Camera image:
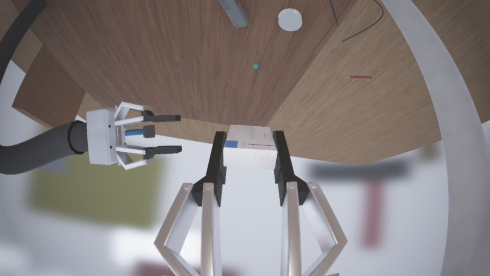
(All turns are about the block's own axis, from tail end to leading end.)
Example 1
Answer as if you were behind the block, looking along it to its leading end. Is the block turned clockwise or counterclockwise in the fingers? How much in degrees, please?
5 deg clockwise
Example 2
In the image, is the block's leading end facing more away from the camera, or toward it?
Away
